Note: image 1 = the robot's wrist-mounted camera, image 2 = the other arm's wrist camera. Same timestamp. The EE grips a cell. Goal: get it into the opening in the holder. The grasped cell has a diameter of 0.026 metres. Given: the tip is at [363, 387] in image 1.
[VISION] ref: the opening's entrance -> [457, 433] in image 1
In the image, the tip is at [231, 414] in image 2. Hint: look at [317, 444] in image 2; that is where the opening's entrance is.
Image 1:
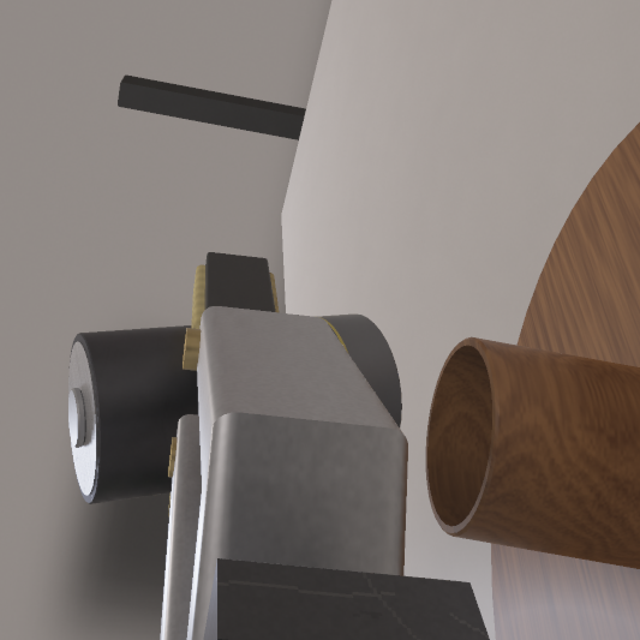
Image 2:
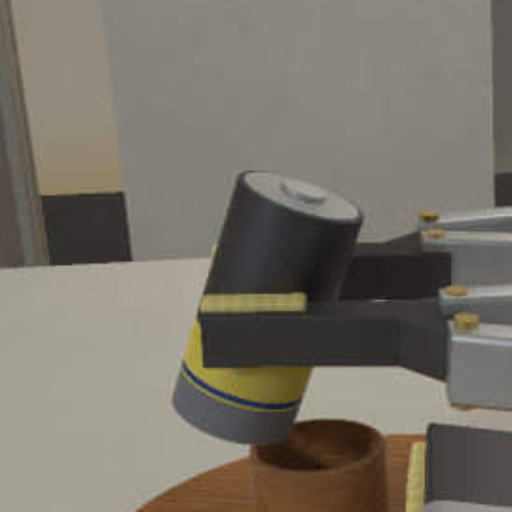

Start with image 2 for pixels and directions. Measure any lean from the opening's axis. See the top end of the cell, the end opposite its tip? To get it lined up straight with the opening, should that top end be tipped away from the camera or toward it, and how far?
Away from the camera, 4 degrees.
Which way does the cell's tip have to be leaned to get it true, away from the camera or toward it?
Toward
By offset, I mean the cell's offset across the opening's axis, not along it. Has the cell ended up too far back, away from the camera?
No
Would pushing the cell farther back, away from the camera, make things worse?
No
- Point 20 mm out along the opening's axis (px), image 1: [330, 410]
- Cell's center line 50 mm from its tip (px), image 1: [81, 417]
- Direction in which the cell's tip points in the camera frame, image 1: [0.94, -0.02, 0.33]
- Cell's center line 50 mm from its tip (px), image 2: [302, 195]
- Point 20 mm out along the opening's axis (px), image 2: [311, 359]
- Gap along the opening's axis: 11.1 mm
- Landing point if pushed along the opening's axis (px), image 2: [236, 462]
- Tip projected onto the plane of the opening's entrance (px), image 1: [424, 398]
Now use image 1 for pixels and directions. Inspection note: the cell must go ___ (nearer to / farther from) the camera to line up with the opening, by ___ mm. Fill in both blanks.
Nearer to, 17.9 mm
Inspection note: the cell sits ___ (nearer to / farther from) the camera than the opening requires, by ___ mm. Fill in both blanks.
Farther from, 17.9 mm
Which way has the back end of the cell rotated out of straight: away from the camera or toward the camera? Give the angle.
Toward the camera, 16°
